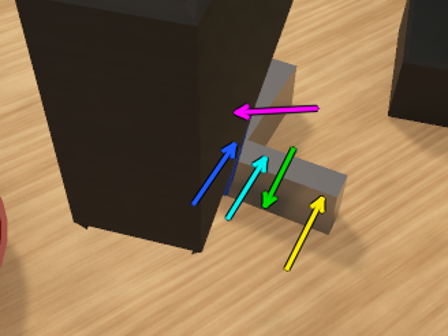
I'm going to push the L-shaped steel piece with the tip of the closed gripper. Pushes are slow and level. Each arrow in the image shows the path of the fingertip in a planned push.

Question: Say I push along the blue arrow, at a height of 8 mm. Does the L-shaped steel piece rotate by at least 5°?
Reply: Yes.
